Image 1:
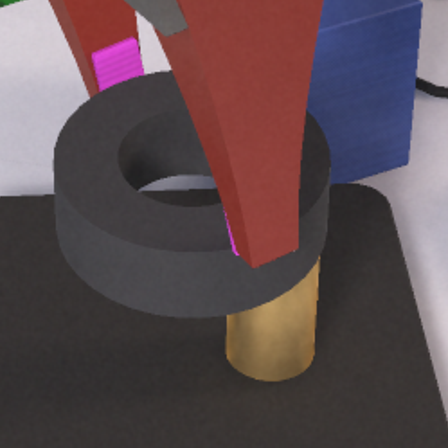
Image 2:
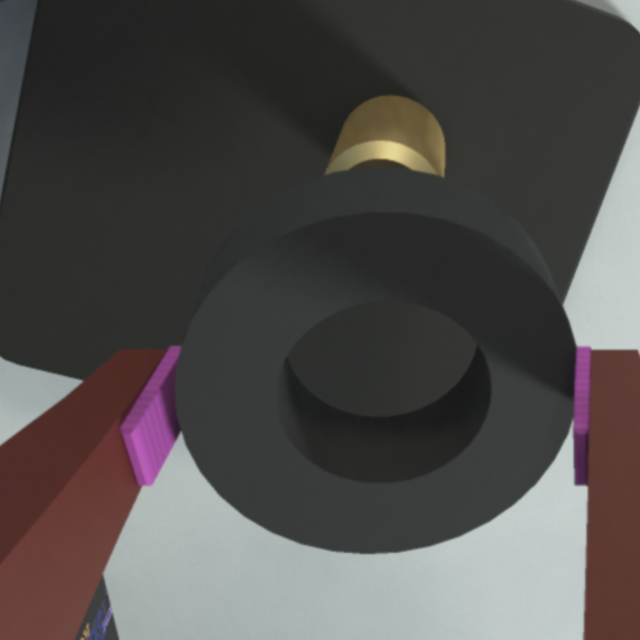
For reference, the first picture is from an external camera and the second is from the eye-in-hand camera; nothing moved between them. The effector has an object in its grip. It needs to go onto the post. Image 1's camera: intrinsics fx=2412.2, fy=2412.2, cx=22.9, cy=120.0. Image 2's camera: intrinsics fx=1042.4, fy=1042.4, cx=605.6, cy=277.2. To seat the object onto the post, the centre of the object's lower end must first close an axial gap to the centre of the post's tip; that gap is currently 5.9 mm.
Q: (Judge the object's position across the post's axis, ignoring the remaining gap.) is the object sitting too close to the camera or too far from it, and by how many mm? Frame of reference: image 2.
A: too far from the camera, 17.6 mm
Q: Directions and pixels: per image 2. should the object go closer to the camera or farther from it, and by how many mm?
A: closer to the camera, 17.6 mm
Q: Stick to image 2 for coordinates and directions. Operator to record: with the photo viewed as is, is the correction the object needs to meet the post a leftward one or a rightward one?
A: Leftward
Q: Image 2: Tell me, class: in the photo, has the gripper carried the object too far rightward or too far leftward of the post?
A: It has carried it too far rightward.
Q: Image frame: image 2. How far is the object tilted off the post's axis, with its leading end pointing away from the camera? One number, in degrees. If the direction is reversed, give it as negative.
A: -2
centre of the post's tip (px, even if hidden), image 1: (275, 226)
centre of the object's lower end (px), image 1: (191, 223)
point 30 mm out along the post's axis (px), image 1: (282, 98)
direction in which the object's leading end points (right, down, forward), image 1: [0.04, 0.76, 0.65]
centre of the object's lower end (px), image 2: (383, 335)
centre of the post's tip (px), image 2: (381, 204)
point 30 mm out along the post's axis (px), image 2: (366, 284)
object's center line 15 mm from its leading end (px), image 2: (385, 389)
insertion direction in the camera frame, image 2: [-0.14, -0.38, 0.92]
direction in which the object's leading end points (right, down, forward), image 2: [-0.21, -0.42, 0.88]
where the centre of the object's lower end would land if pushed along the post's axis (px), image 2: (385, 318)
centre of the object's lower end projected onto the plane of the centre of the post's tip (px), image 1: (190, 247)
